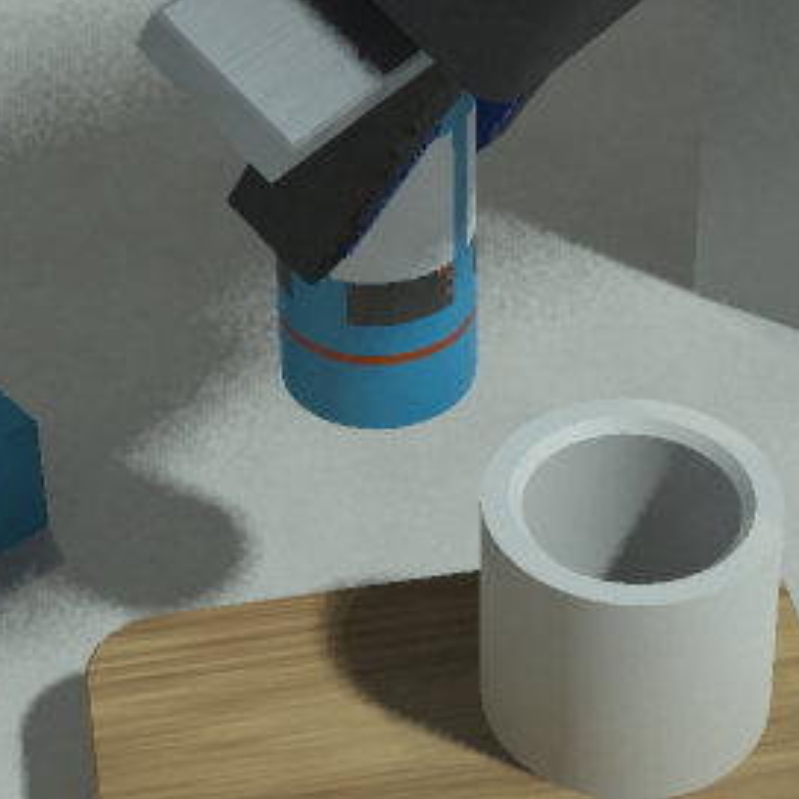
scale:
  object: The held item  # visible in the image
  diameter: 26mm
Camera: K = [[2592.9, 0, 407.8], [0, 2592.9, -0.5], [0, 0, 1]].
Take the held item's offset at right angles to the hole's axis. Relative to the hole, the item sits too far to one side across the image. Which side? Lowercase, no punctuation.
left

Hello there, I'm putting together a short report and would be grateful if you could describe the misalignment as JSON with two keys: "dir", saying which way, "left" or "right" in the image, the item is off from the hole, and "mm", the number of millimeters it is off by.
{"dir": "left", "mm": 32.6}

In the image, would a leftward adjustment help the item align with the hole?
No

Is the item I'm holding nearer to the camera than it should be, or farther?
It's farther than it should be.

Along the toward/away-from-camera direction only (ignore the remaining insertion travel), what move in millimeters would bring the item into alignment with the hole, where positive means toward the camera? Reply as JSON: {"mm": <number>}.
{"mm": 23.6}
